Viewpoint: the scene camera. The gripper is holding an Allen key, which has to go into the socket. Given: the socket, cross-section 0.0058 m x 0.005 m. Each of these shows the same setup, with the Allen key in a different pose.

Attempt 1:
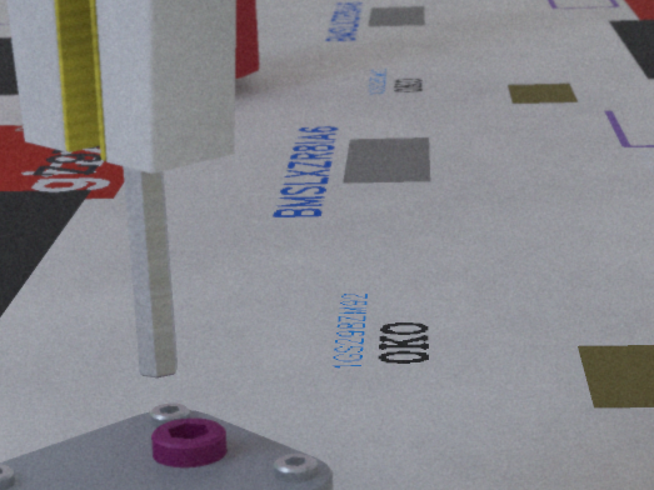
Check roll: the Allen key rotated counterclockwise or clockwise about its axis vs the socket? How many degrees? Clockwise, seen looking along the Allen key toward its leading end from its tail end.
14° clockwise

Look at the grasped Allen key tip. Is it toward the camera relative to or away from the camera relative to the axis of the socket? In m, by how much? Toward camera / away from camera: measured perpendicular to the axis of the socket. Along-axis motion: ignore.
0.0008 m toward
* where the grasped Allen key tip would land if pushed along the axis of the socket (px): (163, 435)

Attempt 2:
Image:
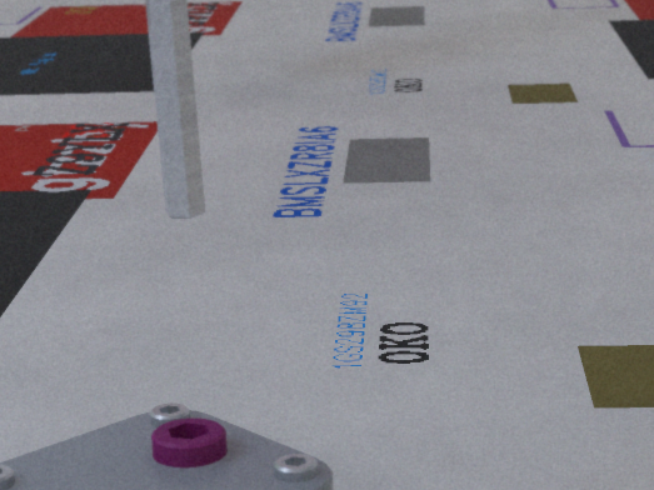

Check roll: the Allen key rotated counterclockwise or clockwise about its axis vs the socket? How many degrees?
2° counterclockwise
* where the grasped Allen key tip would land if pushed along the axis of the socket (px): (198, 430)

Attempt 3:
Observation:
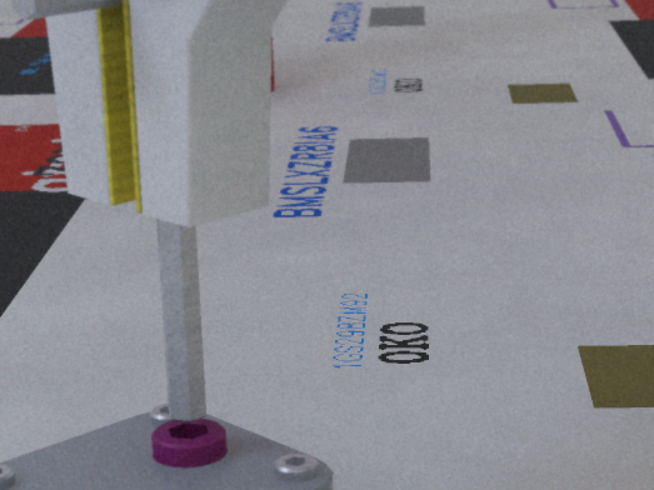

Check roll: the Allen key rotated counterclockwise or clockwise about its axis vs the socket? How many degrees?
0°

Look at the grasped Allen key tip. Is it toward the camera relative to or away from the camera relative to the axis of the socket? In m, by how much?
0.0000 m
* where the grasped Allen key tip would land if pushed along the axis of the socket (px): (188, 431)

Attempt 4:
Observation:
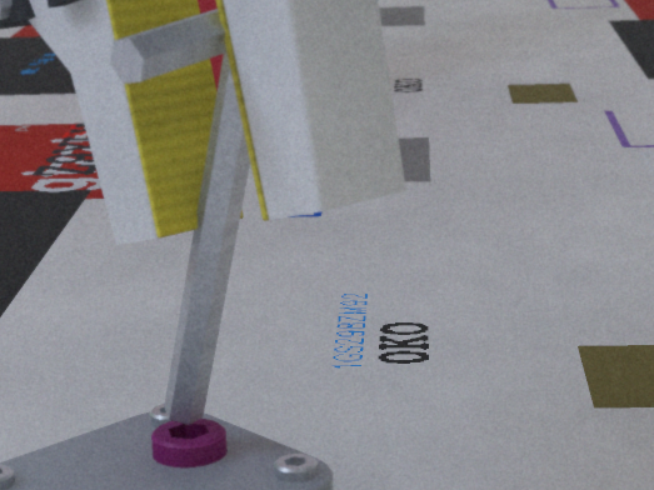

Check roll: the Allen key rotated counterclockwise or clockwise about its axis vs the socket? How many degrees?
8° counterclockwise

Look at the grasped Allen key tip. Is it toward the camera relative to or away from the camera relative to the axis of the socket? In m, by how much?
0.0010 m away
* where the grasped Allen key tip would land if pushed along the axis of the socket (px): (184, 428)

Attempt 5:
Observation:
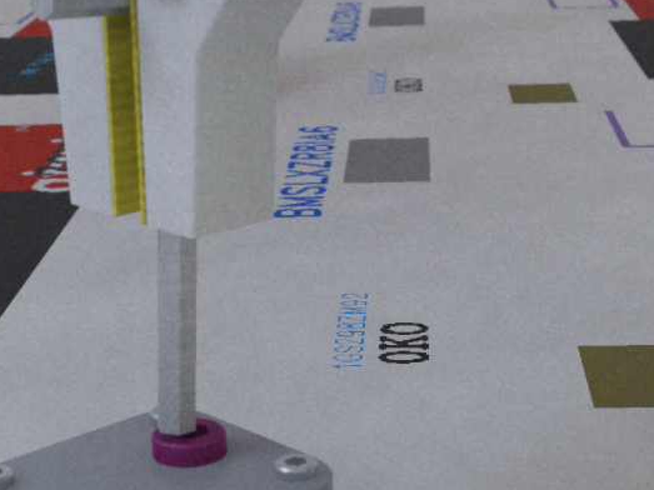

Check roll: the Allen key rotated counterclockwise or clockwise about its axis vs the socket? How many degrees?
0°

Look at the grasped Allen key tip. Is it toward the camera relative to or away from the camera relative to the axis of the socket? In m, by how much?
0.0011 m toward
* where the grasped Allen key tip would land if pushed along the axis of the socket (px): (176, 435)

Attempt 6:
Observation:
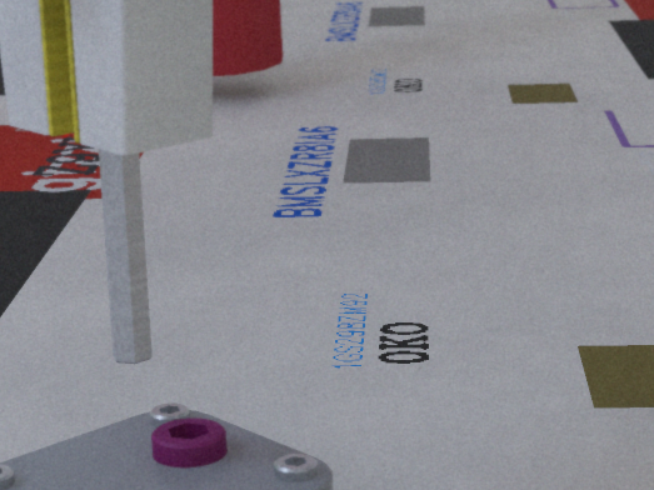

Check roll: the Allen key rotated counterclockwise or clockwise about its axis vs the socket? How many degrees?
1° counterclockwise

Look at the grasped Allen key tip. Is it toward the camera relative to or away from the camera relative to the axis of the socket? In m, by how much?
0.0044 m toward
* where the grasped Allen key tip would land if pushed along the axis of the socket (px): (138, 447)

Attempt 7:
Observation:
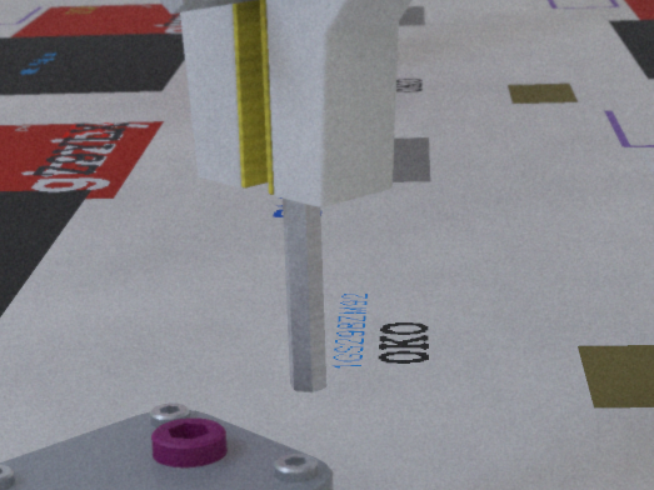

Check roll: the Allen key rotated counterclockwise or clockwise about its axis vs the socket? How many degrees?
0°

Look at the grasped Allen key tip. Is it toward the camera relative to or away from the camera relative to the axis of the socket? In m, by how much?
0.0133 m away
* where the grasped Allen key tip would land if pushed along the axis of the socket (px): (308, 388)

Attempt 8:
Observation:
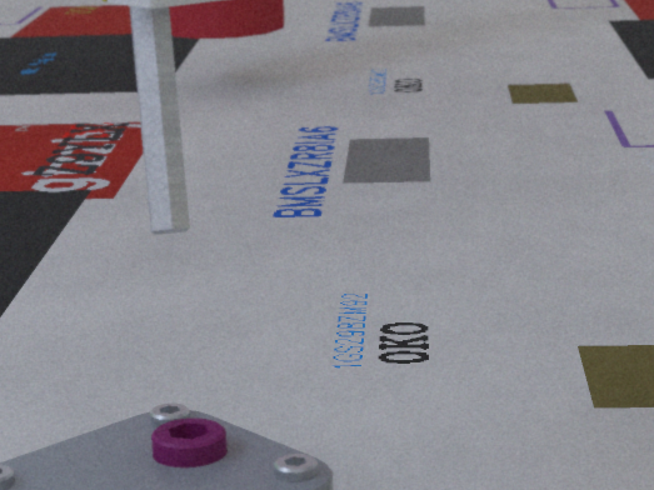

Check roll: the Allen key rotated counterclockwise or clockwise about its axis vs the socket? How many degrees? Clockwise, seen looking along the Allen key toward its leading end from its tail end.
2° clockwise

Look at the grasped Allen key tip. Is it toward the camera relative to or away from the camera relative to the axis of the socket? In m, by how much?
0.0046 m toward
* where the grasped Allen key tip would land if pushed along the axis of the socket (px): (183, 445)
